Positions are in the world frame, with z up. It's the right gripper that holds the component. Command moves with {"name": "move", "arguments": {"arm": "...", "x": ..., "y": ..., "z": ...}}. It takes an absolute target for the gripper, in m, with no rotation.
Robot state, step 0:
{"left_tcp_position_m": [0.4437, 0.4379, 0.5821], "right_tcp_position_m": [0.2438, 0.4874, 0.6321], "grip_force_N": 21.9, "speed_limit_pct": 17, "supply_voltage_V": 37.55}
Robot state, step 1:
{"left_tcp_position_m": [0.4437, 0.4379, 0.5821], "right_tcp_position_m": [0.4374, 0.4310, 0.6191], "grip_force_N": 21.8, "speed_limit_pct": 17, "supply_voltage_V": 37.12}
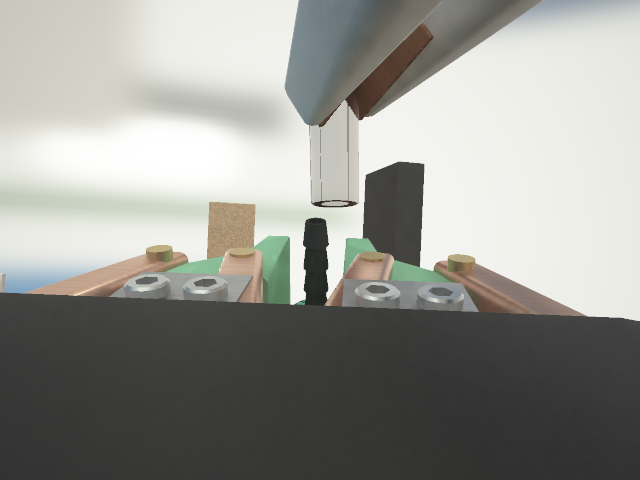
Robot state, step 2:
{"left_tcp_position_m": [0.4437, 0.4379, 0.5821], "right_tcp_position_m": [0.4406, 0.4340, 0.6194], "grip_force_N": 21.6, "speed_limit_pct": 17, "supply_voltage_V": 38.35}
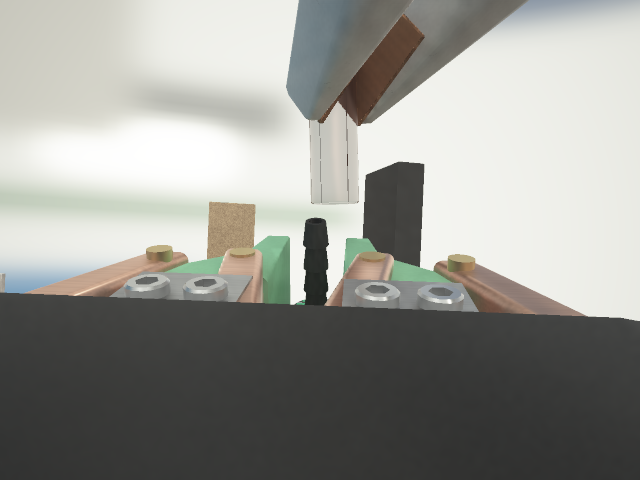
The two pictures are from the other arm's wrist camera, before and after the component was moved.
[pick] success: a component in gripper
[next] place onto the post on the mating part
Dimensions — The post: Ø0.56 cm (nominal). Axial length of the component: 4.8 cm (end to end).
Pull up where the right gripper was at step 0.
[0.2438, 0.4874, 0.6321]

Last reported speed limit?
17%
